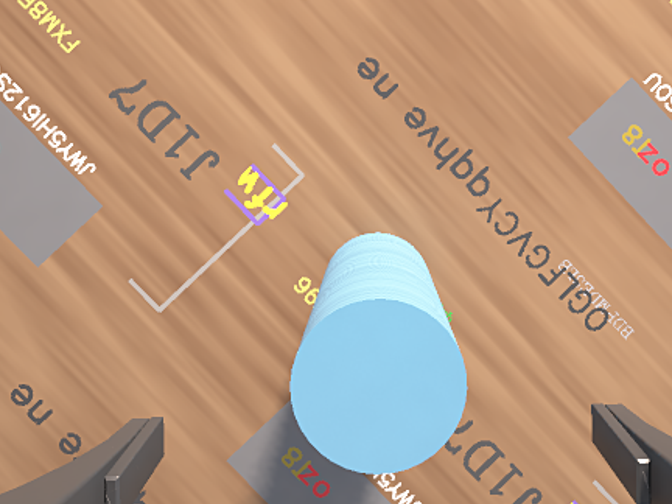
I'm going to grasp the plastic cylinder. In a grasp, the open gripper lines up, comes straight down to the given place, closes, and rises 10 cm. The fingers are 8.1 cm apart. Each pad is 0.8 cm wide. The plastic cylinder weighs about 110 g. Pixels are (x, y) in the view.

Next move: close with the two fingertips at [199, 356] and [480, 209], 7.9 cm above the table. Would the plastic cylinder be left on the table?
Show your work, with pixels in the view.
Way in: clear.
The fingers overlap it by 3.0 cm from their tips.
They meet a corner or a slope.
That's too steep for friction to hold.
Answer: Yes.
